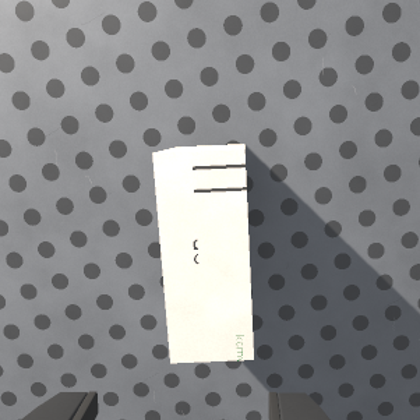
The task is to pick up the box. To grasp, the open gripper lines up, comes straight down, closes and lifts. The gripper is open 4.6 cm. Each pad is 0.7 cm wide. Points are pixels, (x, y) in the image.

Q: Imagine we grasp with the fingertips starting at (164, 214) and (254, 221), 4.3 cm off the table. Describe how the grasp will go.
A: It's held firmly, and lifts cleanly.
